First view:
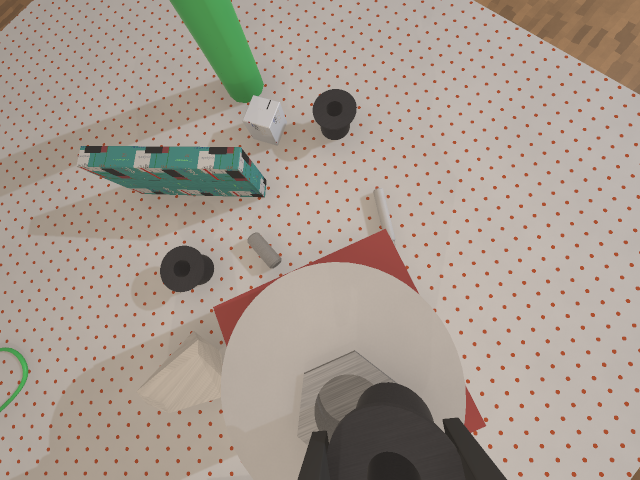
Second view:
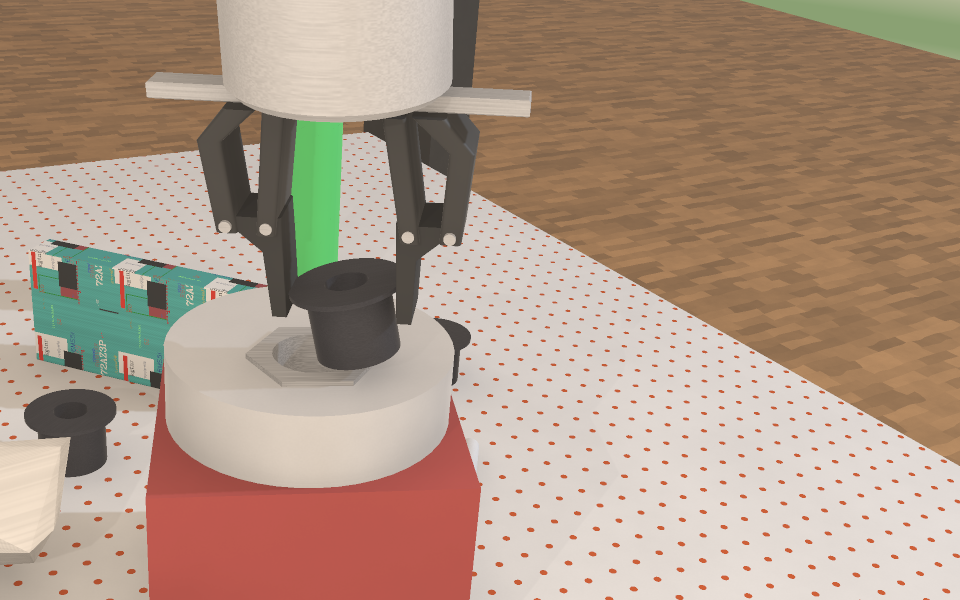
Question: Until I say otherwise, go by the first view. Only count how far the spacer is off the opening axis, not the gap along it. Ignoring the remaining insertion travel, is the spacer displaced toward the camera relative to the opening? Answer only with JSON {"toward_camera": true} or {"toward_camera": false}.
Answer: {"toward_camera": false}
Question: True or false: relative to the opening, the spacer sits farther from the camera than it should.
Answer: True
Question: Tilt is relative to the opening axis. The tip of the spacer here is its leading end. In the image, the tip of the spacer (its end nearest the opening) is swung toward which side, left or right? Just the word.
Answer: right
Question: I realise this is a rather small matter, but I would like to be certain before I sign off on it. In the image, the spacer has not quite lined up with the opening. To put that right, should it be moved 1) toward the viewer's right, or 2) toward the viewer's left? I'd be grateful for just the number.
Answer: 2
